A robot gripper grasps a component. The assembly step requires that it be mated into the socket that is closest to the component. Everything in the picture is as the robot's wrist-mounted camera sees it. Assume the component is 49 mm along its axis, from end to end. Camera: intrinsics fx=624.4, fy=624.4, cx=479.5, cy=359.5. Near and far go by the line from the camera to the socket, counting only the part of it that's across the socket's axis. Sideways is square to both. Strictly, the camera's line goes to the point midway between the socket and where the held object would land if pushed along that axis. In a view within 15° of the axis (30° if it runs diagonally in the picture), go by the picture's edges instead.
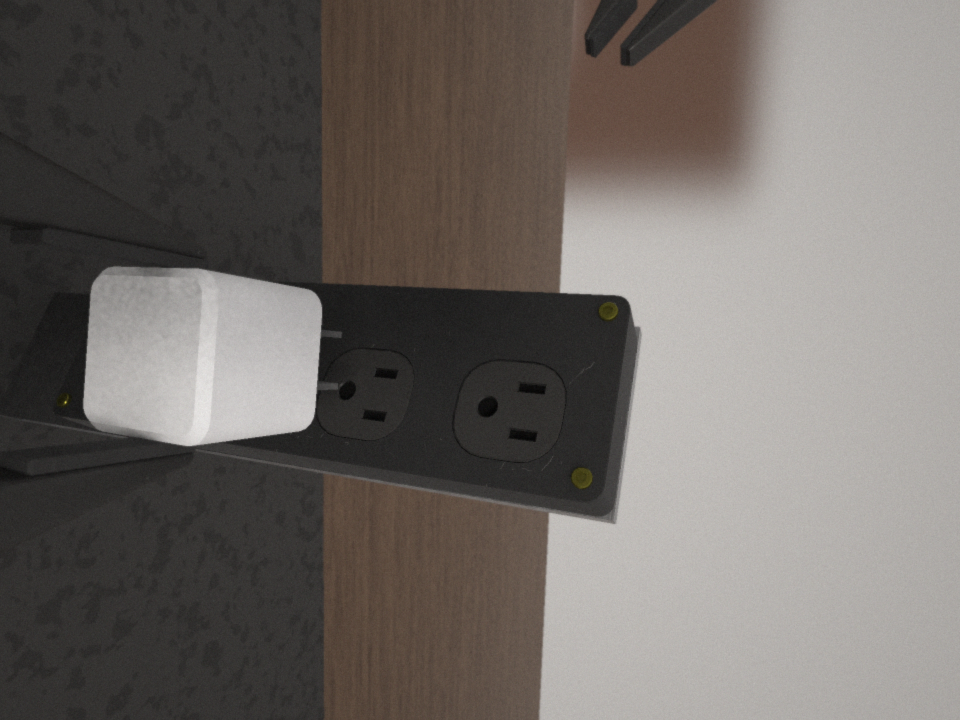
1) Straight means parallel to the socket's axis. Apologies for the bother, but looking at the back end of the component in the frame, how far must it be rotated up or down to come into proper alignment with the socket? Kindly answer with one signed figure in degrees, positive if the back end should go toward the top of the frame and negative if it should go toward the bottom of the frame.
+20°
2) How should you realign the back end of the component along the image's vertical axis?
Tilt it up
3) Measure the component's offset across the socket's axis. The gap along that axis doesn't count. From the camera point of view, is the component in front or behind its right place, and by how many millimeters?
Behind, 1.2 mm
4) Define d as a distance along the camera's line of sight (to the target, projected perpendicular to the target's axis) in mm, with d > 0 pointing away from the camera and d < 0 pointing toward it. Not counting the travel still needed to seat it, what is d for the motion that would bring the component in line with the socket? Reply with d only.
-1.2
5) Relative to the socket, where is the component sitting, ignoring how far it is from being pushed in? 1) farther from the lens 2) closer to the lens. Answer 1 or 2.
1
